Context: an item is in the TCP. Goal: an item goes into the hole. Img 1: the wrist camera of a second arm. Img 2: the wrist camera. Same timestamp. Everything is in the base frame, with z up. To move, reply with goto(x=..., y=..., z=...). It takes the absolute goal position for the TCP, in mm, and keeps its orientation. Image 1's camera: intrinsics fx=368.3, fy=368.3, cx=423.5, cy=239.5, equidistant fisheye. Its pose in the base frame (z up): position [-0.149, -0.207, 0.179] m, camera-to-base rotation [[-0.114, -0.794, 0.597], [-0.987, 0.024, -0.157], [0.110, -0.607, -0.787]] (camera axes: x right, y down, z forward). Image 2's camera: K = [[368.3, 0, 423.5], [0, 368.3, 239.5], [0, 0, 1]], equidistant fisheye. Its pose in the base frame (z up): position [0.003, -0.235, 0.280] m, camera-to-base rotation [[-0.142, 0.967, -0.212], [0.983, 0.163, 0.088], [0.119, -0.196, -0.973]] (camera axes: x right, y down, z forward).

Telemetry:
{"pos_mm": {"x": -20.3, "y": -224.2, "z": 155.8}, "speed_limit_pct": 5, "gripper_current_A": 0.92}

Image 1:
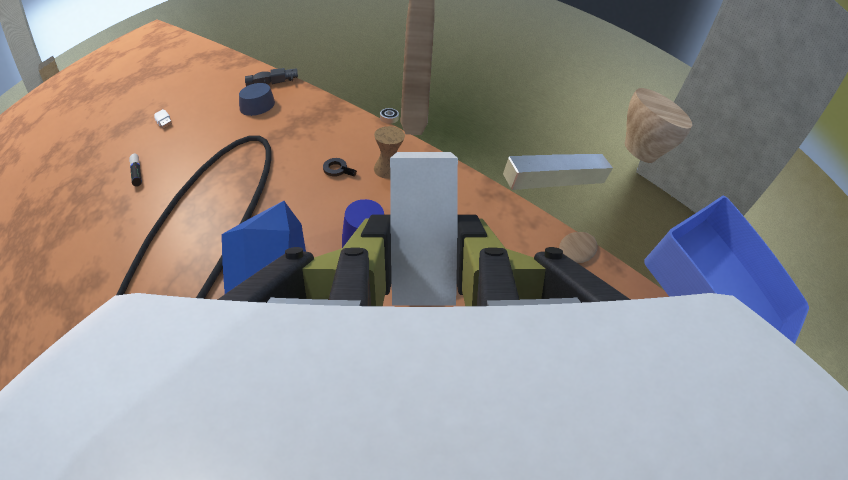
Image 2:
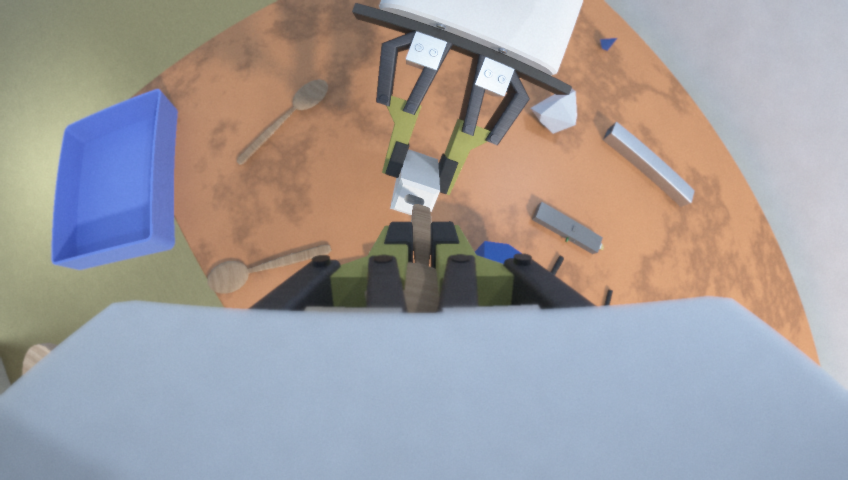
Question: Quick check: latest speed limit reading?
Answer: 5%
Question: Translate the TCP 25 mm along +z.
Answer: goto(x=-20.3, y=-224.2, z=180.8)
